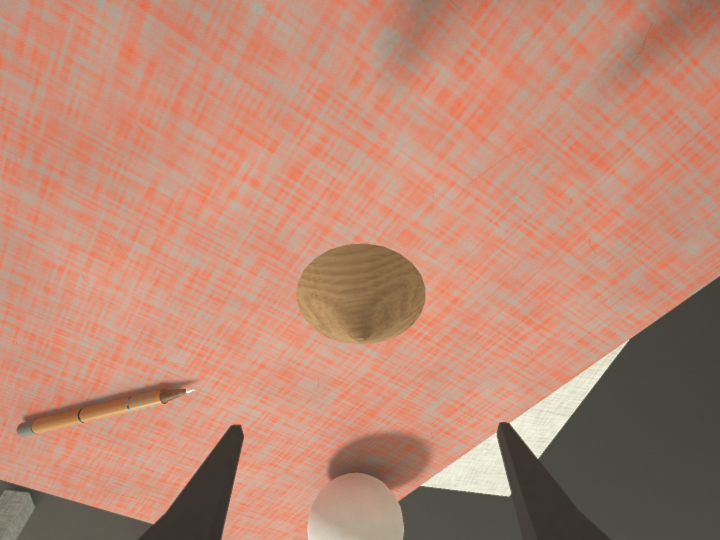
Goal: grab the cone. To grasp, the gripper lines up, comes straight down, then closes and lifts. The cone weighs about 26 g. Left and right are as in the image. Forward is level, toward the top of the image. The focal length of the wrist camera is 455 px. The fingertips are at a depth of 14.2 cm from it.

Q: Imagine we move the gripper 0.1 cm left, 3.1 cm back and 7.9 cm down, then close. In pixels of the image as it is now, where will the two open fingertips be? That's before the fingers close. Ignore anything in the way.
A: (283, 330) and (445, 328)

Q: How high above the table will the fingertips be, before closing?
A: 2.6 cm

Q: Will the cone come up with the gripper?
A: No.

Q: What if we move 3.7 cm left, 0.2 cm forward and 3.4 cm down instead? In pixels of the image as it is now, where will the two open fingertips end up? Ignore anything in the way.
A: (161, 348) and (376, 345)

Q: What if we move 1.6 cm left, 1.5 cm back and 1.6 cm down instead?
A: (214, 418) and (436, 416)

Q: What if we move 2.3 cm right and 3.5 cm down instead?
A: (324, 349) and (537, 347)
